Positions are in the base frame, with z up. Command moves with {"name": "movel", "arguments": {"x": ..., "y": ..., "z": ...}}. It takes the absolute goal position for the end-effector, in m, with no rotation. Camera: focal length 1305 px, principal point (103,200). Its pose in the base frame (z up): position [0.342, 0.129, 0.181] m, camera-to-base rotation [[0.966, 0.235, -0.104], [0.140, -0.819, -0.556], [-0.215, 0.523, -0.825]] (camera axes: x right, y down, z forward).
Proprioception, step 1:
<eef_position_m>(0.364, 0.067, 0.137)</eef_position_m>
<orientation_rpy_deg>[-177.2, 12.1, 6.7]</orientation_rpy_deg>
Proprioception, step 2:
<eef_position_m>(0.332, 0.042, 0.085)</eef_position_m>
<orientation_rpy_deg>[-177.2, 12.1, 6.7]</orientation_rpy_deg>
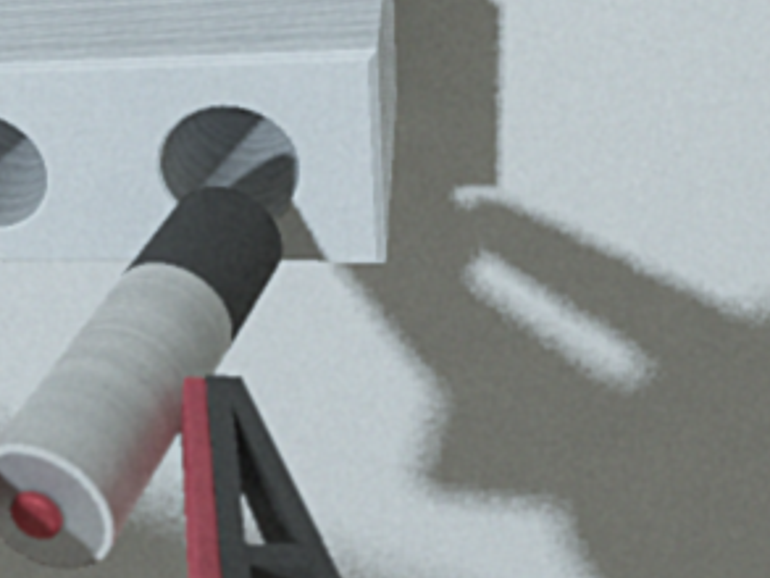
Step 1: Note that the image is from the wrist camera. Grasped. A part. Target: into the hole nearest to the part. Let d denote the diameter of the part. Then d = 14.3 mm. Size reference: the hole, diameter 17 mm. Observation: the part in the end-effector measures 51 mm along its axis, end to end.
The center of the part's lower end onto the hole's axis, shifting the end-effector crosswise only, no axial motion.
{"name": "movel", "arguments": {"x": 0.330, "y": 0.048, "z": 0.085}}

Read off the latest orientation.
[-177.2, 12.1, 6.7]
